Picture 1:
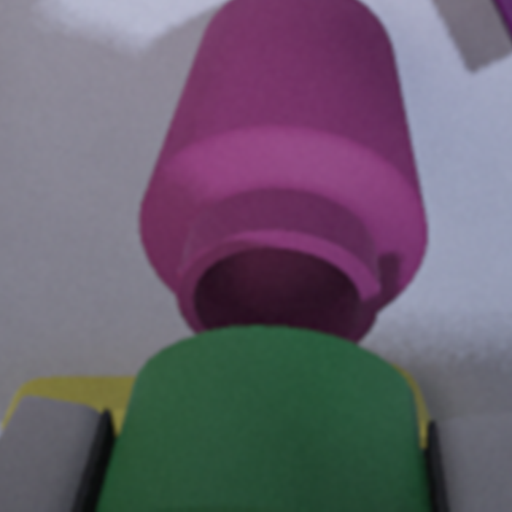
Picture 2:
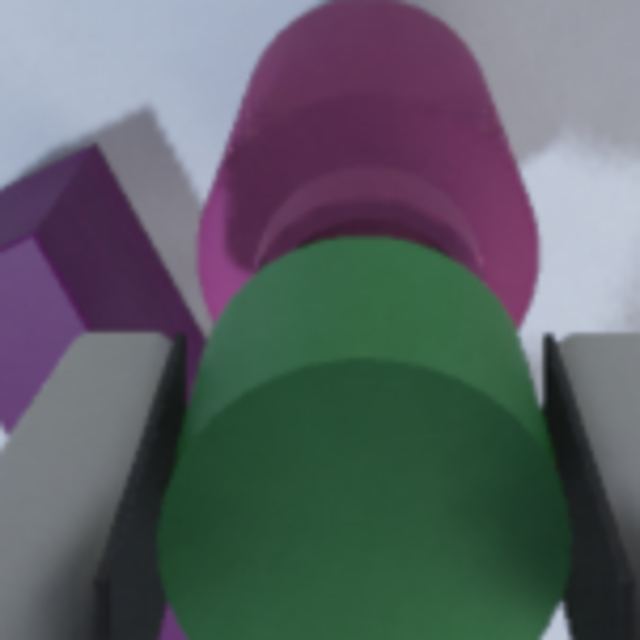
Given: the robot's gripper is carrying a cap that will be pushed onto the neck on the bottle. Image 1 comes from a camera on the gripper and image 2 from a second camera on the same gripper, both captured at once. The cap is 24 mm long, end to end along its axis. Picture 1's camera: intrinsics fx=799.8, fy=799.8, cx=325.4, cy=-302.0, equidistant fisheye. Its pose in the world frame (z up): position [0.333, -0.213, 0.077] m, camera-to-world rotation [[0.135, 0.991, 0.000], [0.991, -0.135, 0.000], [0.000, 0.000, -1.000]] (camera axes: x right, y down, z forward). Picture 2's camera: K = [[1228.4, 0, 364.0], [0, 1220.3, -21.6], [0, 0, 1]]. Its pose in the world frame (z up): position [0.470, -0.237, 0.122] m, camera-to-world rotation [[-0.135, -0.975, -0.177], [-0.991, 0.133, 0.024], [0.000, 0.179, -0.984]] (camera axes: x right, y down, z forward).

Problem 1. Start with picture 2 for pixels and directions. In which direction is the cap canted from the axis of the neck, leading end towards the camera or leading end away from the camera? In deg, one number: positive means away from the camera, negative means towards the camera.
0.0

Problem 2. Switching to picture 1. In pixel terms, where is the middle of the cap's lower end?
(273, 413)

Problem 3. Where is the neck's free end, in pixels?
(277, 306)

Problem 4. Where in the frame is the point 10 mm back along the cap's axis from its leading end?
(268, 478)

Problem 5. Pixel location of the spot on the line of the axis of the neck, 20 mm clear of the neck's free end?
(268, 417)

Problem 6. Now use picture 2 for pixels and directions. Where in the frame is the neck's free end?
(368, 311)

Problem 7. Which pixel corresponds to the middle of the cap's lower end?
(364, 390)

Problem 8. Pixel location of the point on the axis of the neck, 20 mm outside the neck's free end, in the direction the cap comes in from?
(369, 404)

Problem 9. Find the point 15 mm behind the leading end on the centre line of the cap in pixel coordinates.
(364, 481)

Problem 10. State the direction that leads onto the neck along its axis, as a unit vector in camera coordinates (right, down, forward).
[0.00, -0.18, 0.98]

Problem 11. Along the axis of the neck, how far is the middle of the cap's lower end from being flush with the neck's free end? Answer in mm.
18.8 mm

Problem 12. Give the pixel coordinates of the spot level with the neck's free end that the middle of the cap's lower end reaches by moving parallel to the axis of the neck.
(364, 304)

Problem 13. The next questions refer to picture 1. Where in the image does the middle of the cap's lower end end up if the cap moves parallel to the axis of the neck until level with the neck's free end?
(281, 310)
